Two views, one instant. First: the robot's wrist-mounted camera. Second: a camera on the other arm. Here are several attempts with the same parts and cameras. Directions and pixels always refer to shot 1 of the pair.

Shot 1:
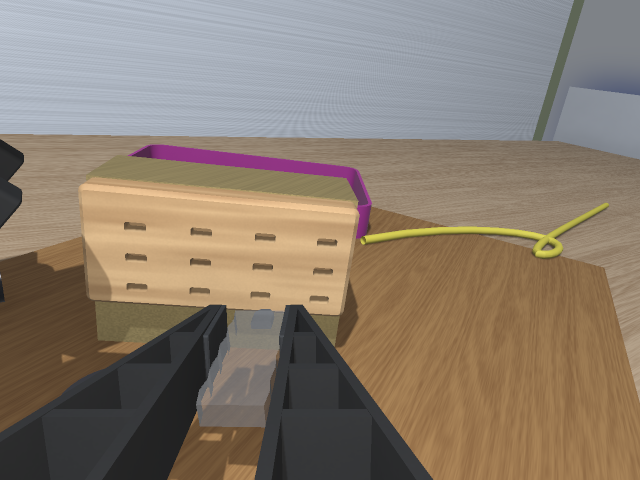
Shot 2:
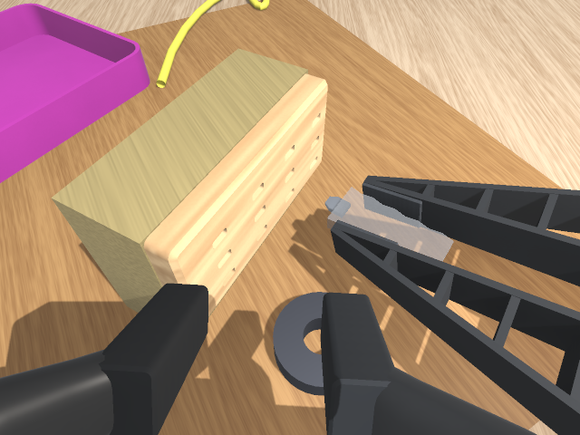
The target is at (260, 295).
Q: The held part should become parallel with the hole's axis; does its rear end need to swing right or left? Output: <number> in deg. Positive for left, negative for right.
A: -8
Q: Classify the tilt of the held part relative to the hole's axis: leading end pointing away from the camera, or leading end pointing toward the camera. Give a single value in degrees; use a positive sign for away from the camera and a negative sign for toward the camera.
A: 0
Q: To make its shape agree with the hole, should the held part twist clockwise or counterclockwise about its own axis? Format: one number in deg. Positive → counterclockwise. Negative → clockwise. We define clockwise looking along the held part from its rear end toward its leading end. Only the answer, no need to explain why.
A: -9
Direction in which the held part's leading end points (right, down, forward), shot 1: [0.06, -0.37, 0.93]
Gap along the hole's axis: 15.4 mm

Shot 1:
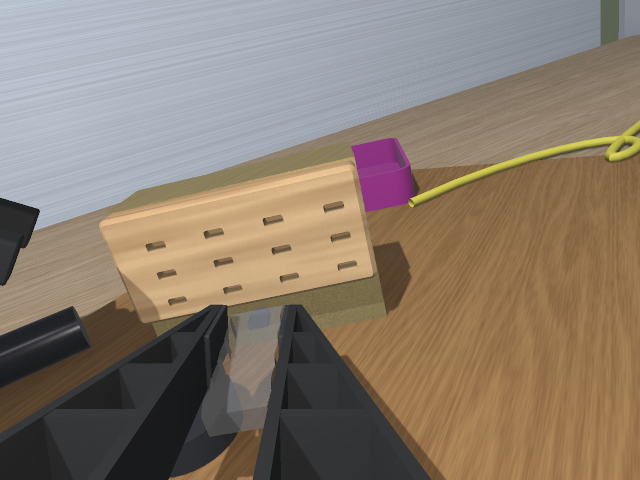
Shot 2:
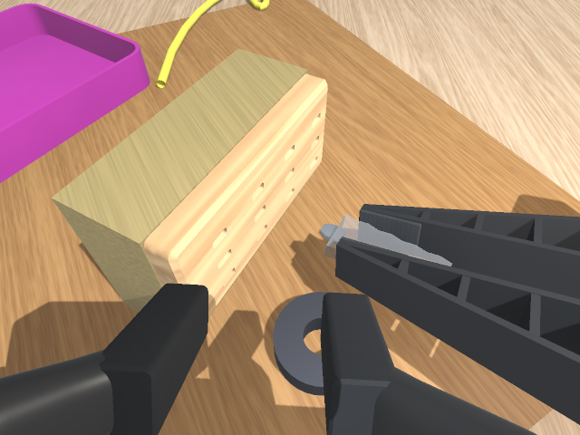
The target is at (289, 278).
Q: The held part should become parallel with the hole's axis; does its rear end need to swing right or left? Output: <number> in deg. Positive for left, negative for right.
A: 1
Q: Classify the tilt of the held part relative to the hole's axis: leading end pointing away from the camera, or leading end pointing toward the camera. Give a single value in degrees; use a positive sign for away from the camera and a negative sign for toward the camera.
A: -3
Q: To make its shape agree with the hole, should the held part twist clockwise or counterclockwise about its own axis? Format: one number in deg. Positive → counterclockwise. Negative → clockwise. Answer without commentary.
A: 1
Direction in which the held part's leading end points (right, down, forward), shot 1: [0.00, -0.41, 0.91]
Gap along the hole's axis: 18.3 mm
